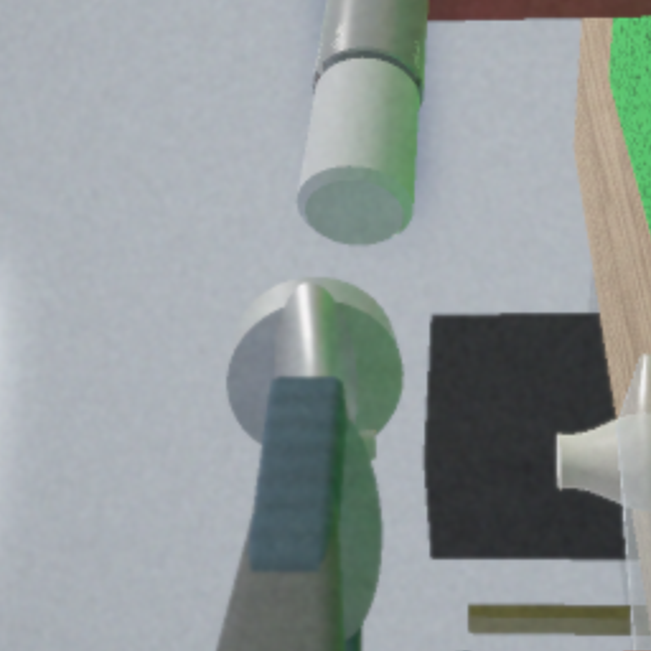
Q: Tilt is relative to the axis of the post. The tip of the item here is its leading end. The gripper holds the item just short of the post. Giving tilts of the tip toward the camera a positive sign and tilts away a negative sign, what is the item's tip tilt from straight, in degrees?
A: -33°
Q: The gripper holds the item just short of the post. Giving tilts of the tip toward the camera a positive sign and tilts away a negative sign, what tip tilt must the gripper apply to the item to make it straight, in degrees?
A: +33°
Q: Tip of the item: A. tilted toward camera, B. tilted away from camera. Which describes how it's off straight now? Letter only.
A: B
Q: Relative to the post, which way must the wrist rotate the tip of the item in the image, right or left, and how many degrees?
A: Right, 6 degrees
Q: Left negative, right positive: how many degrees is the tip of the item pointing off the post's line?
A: -6°
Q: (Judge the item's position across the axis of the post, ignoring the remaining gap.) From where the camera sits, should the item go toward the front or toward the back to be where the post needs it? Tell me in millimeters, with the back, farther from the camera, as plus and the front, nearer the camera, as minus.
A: +4 mm
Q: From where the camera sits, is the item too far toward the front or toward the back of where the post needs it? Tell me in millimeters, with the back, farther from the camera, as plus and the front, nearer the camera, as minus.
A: -4 mm
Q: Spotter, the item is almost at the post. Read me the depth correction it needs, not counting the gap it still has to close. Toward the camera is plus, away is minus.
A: -4 mm
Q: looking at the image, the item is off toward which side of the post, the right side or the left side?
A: the left side
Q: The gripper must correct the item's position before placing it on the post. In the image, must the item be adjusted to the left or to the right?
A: To the right
